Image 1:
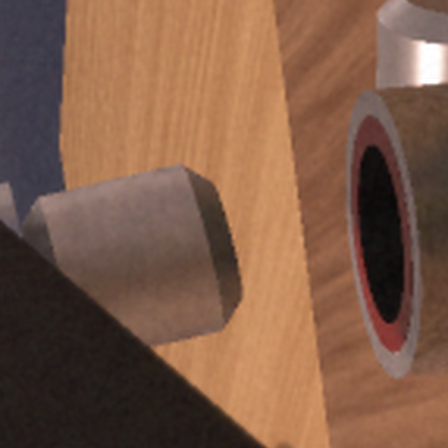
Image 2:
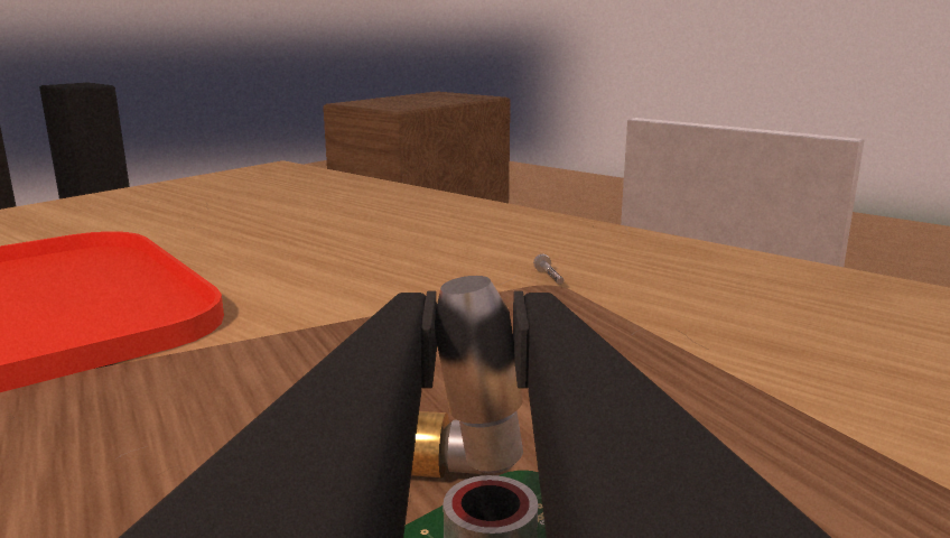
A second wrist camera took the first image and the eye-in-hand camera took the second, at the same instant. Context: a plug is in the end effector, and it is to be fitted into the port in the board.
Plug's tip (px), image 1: x=226, y=241
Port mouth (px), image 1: x=380, y=233
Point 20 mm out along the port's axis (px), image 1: x=101, y=259
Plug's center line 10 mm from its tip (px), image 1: x=88, y=273
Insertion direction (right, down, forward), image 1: [1.00, -0.09, -0.03]
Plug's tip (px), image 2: x=495, y=461
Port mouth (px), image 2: x=490, y=502
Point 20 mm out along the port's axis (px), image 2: x=491, y=422
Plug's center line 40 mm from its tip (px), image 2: x=466, y=288
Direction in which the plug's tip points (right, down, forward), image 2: [0.15, 0.94, 0.31]
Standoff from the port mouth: 11 mm
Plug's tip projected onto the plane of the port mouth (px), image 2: x=495, y=506
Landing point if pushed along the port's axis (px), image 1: x=385, y=226

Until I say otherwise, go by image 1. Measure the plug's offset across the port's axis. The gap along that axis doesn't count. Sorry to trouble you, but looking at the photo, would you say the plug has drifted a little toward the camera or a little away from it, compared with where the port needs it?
toward

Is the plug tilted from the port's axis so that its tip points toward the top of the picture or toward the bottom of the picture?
Up

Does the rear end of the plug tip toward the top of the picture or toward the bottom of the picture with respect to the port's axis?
Down

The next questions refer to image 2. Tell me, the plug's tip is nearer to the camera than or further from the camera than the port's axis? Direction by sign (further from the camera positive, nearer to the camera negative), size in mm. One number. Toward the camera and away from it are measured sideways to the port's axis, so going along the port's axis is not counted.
-1

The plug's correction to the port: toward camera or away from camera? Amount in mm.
Away from camera, 1 mm.
